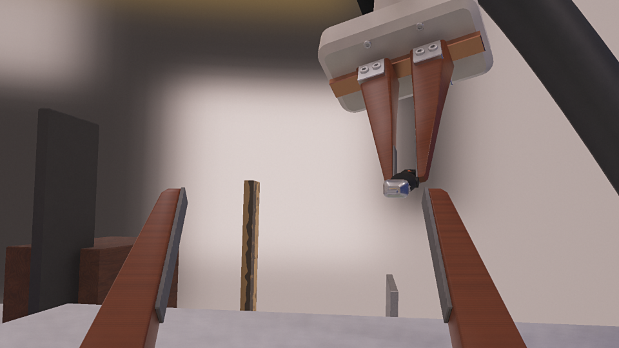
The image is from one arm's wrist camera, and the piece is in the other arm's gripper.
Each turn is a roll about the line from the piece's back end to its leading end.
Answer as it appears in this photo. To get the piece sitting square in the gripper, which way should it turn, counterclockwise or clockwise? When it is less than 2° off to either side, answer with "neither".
Counterclockwise
